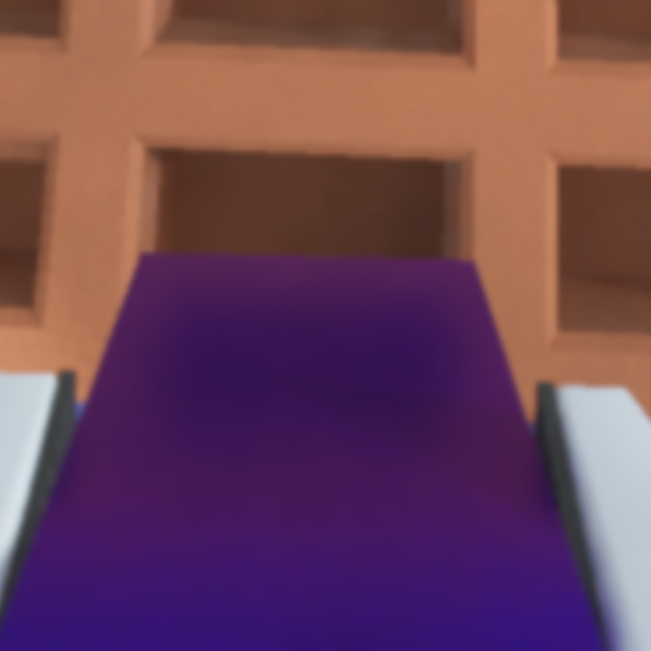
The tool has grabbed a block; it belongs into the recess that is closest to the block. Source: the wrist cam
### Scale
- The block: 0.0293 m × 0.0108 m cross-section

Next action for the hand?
It's lined up and straight, so guide it straight in.
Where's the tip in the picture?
x=306, y=326
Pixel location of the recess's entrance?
x=299, y=239
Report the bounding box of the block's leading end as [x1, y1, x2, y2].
[132, 252, 475, 401]
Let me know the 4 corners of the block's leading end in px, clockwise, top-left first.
x=140, y=252, x=474, y=259, x=475, y=401, x=132, y=394
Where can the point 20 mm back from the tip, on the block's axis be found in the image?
x=304, y=431
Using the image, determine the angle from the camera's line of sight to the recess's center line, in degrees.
14.9
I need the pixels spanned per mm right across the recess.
9.5
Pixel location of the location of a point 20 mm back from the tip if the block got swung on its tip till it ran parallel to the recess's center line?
x=303, y=425
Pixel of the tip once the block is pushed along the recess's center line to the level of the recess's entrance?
x=308, y=233
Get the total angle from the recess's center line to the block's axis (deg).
1.1
